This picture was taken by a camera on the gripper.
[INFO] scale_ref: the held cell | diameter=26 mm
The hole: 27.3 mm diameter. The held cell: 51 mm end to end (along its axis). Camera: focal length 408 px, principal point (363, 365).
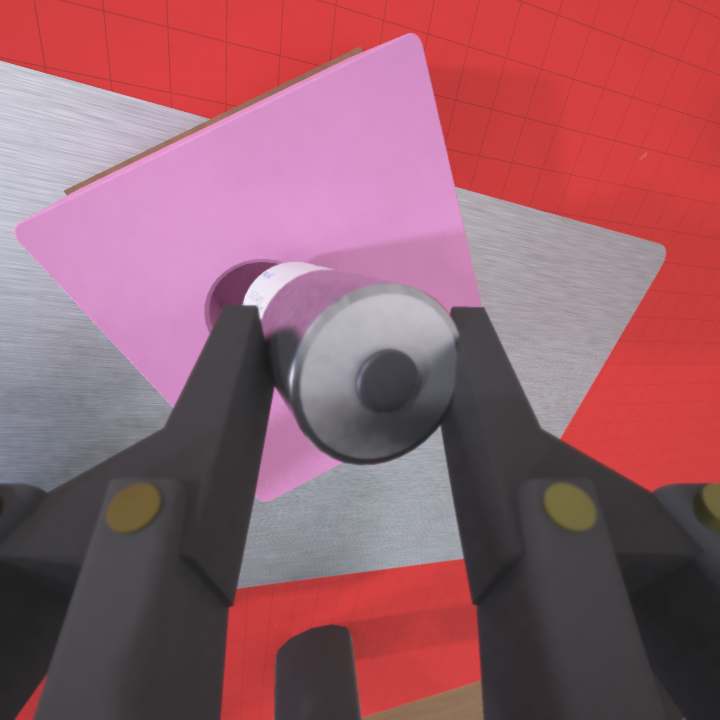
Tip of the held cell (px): (296, 316)
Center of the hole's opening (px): (264, 314)
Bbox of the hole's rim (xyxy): [209, 263, 315, 359]
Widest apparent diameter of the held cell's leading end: 106 px
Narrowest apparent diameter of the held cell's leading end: 104 px
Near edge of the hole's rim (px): (247, 265)
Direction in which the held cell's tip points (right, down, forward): [-0.38, -0.28, 0.88]
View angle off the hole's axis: 24°
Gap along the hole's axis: 9.5 mm
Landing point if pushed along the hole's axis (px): (290, 301)
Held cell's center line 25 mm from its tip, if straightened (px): (317, 369)

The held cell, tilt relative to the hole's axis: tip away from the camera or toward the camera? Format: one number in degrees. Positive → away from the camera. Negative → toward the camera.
+12

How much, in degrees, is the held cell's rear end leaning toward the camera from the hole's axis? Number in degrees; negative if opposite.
+12

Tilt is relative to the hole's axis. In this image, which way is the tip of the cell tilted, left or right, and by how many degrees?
Left, 8 degrees

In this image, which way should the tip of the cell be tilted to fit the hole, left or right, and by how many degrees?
Right, 8 degrees

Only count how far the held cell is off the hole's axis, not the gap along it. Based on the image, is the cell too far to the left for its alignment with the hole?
No

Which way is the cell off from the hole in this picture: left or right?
right

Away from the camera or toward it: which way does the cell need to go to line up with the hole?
away

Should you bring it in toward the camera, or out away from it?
Out away from it
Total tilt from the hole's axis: 14°
